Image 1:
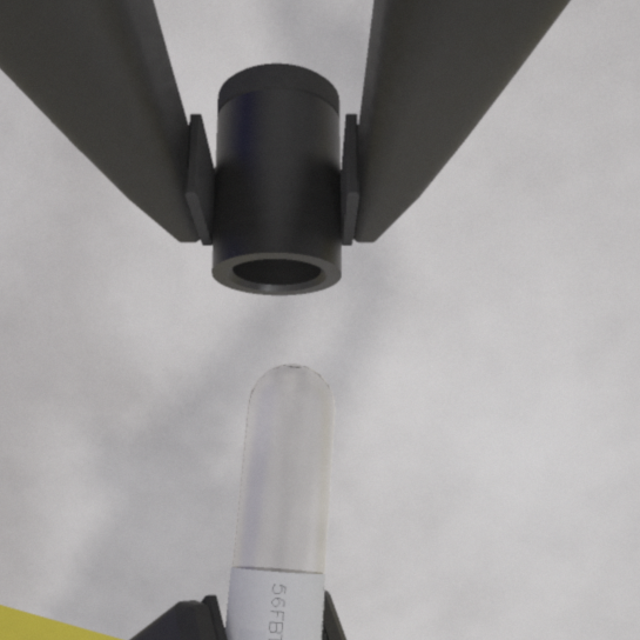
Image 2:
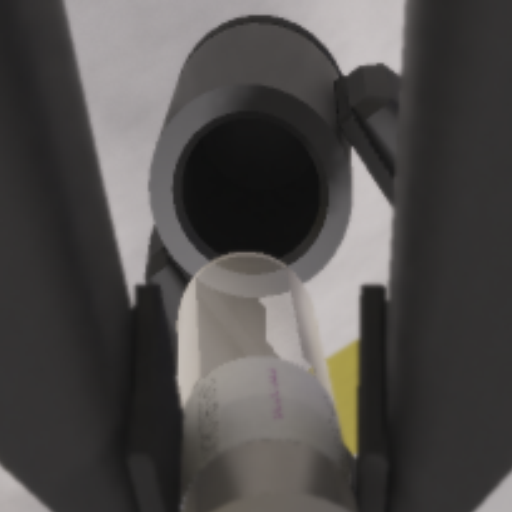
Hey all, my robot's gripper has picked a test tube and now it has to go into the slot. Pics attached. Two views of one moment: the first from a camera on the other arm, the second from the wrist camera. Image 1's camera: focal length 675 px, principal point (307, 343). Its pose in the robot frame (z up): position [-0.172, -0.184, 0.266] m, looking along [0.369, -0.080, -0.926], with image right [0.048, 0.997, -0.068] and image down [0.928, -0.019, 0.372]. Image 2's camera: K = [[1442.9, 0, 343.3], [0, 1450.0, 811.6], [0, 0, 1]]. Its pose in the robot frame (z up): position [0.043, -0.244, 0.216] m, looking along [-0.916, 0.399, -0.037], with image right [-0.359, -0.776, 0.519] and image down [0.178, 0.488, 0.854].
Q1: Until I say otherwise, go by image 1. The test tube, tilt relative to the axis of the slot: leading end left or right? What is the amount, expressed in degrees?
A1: right, 4°

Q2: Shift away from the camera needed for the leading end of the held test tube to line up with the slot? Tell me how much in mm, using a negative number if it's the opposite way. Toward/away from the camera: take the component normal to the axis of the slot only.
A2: 5

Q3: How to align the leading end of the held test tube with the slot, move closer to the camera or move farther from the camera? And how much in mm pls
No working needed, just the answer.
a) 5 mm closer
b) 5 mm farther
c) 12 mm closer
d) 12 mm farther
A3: b

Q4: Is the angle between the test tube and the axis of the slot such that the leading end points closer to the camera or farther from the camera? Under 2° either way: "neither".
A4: farther

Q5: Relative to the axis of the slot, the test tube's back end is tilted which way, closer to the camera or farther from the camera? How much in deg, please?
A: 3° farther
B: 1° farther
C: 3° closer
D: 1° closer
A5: C
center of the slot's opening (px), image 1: (277, 276)
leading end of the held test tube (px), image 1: (294, 365)
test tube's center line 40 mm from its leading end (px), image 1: (276, 594)
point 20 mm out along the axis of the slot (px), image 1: (275, 374)
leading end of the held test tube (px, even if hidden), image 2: (244, 301)
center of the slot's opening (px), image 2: (250, 195)
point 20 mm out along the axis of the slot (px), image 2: (243, 249)
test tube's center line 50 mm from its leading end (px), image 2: (267, 500)
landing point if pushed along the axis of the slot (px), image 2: (251, 246)
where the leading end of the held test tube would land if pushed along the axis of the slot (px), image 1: (295, 267)

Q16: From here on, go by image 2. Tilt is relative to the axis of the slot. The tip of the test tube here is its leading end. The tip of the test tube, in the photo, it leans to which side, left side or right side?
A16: left

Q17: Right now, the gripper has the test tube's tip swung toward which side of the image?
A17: Left
